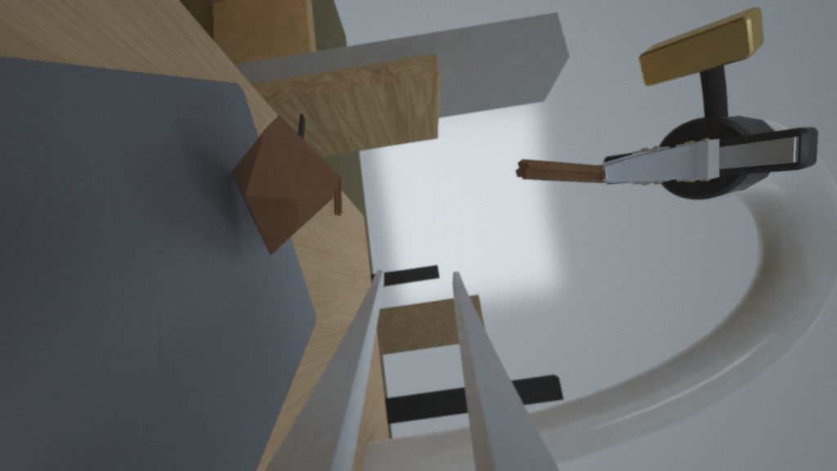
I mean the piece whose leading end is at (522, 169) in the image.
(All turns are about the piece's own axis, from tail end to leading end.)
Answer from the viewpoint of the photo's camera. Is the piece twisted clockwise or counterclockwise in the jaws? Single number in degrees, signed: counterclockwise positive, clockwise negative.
22.5

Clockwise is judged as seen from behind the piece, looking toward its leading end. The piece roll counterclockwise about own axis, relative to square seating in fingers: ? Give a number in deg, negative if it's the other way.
-22.5

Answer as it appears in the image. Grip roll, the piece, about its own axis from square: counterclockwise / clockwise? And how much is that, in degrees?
22.5° counterclockwise

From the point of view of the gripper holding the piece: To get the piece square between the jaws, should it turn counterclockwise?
Yes
